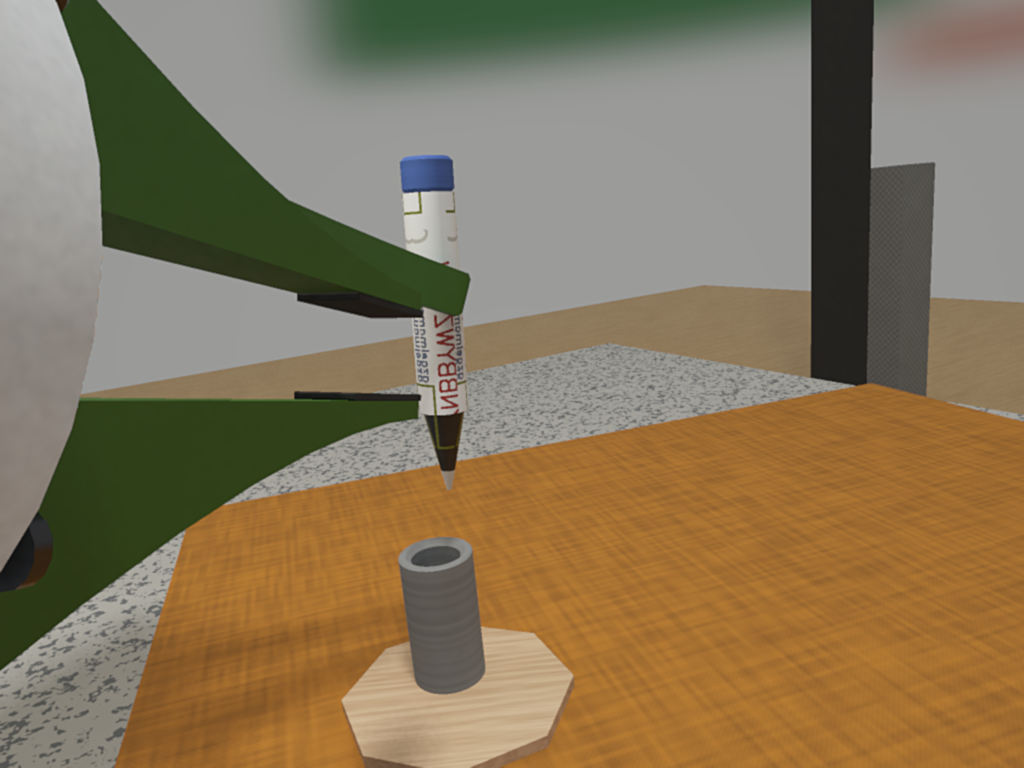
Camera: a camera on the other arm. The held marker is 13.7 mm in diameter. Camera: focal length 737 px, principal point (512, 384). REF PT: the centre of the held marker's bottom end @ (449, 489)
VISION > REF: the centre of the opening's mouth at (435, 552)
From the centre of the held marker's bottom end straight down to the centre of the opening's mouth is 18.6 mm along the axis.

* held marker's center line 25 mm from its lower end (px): (443, 403)
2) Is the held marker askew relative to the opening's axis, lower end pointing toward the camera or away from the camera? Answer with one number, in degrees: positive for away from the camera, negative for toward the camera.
-1.3
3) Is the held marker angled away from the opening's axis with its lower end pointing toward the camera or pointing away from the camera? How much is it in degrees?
toward, 1.3°
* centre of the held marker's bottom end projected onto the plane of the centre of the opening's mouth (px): (456, 549)
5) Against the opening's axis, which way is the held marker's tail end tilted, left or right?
right
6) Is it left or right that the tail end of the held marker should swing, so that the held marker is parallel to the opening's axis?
left
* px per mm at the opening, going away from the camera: 1.5
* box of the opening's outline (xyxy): [410, 541, 459, 564]
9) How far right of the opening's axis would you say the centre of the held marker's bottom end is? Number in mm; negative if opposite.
6.2
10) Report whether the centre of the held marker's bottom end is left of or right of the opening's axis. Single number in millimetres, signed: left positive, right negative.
-6.2
